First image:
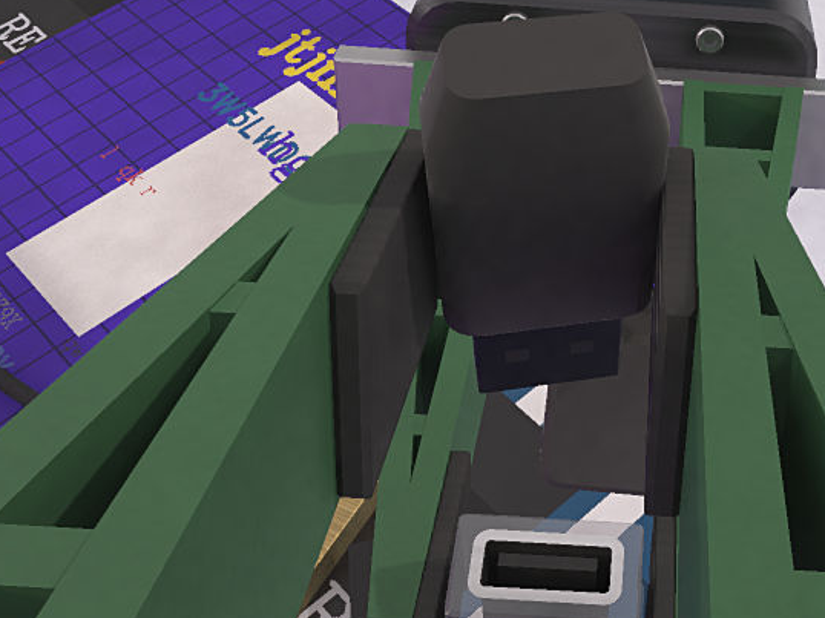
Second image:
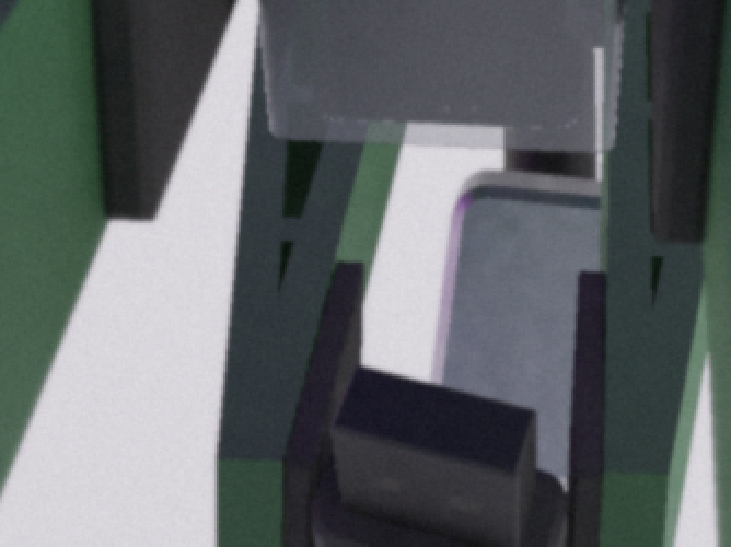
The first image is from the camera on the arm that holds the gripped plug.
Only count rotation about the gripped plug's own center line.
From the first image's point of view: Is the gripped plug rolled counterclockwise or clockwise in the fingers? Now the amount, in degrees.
counterclockwise, 13°

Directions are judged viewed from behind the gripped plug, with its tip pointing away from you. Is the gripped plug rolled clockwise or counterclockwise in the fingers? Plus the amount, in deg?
counterclockwise, 13°

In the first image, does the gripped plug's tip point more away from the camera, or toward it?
away
